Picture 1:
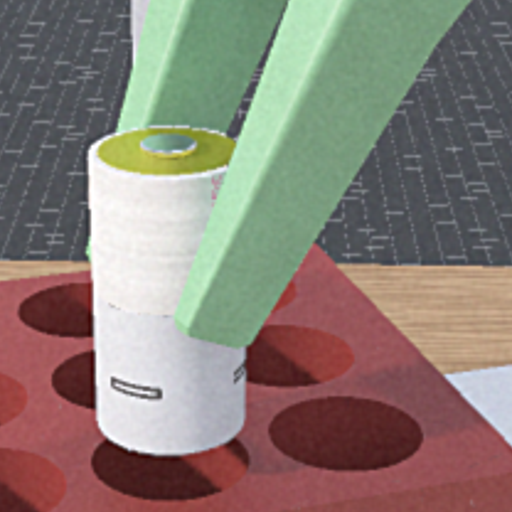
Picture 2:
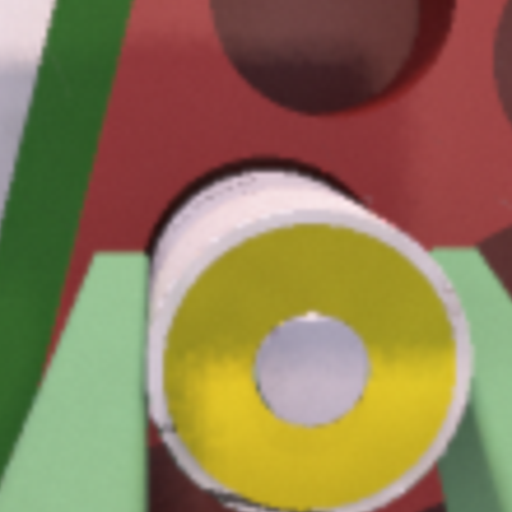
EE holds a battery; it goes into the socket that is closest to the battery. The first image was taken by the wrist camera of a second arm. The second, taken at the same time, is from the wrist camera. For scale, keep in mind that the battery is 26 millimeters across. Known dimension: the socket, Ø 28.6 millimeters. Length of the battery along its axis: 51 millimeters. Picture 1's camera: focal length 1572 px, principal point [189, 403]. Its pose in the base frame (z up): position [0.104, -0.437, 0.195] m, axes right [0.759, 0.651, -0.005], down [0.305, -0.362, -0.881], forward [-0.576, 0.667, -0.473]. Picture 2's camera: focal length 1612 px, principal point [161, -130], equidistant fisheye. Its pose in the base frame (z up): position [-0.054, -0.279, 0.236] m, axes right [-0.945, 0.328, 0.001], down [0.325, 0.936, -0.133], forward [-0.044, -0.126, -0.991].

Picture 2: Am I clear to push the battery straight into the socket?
Yes. It's lined up and straight, so push it straight in.
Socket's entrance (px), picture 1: [170, 459]
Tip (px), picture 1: [171, 419]
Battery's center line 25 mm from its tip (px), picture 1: [169, 290]
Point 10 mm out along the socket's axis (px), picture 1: [169, 410]
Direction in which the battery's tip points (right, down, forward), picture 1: [0.00, 0.88, 0.47]
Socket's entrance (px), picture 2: [265, 280]
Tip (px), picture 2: [268, 289]
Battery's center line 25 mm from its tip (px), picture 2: [286, 323]
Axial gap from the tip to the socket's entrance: 8 mm
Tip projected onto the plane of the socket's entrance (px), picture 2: [263, 280]
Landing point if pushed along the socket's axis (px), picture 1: [171, 460]

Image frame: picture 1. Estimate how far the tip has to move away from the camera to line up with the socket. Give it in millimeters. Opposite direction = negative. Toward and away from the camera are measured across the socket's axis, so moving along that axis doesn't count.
0

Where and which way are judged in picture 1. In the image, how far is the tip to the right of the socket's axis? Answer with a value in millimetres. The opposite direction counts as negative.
0
